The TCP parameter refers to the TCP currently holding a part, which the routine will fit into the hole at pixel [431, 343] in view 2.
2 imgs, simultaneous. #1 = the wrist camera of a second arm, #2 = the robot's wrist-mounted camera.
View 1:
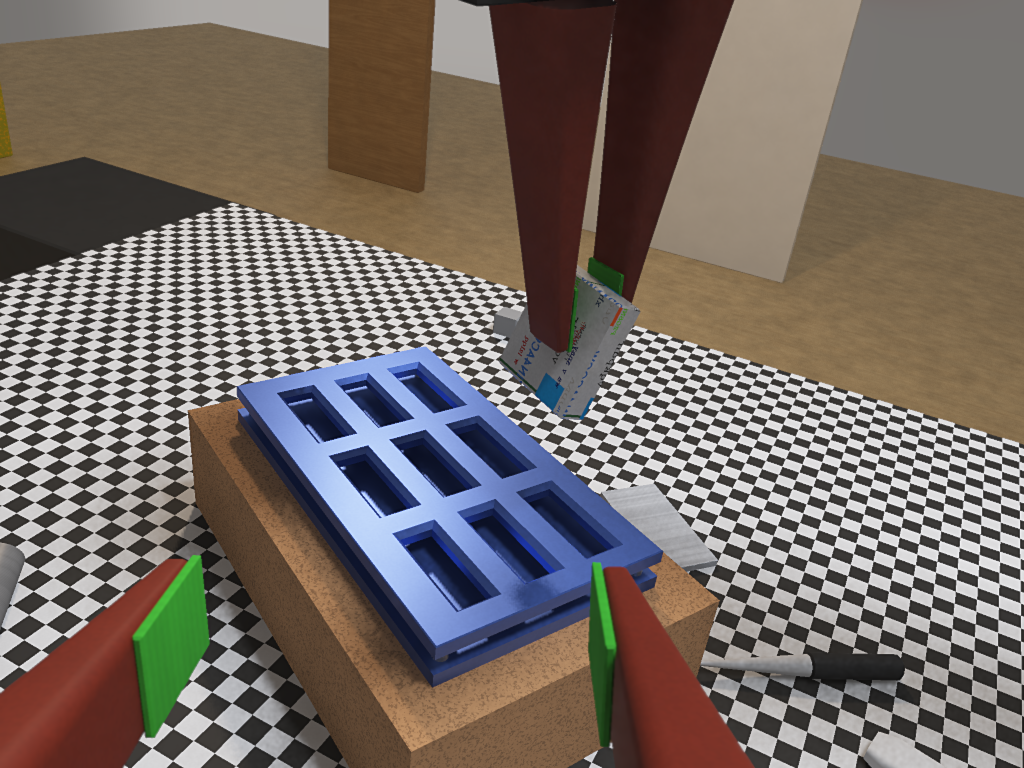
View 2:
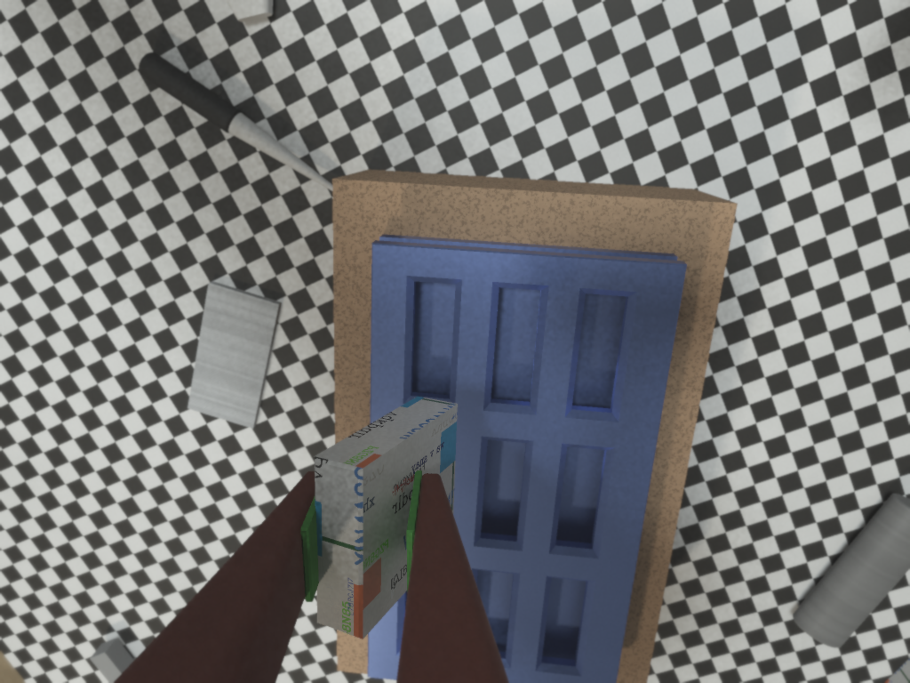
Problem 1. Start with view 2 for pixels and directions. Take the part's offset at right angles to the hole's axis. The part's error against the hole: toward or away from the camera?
Away

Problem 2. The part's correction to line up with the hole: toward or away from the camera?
Toward
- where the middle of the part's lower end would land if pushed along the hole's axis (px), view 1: (523, 497)

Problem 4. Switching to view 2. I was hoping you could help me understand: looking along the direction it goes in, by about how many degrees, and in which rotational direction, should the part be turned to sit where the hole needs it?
2° clockwise

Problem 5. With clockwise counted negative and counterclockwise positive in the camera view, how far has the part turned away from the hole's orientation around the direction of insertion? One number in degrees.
+2°
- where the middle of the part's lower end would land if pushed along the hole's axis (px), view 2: (453, 396)
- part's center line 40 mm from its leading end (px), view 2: (339, 548)
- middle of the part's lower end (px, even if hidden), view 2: (436, 467)
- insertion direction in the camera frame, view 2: [0.09, -0.31, 0.95]

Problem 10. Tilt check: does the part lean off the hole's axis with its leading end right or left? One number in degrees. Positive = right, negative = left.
20

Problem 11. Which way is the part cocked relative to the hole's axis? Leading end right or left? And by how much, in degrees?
right, 20°
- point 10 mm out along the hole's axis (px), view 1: (572, 494)
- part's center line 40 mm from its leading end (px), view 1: (593, 284)
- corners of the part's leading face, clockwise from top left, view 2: (420, 398), (456, 404), (451, 535), (417, 526)
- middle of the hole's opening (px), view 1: (567, 517)
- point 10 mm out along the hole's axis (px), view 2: (427, 355)
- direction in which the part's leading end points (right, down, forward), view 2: [0.42, -0.20, 0.89]
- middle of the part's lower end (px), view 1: (538, 391)
